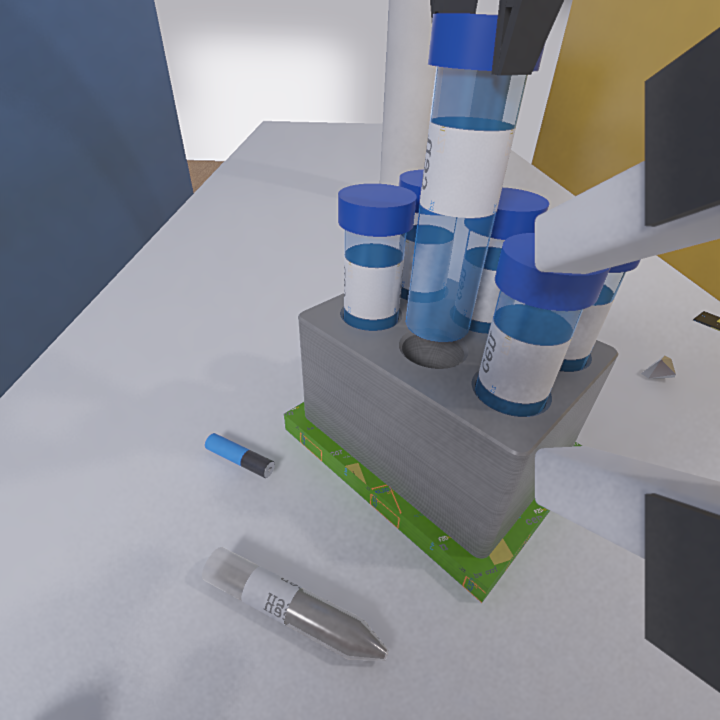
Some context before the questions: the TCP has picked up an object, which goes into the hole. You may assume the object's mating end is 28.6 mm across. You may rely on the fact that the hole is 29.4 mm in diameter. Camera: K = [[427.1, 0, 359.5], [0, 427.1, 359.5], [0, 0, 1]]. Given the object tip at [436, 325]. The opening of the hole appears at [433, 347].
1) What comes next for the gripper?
It's lined up and straight, so push it straight in.
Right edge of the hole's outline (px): [464, 352]
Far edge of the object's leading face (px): [439, 311]
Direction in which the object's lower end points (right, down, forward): [-0.04, 0.79, 0.61]
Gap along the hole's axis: 0.012 m
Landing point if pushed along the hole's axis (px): [433, 347]
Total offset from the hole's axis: 0.000 m
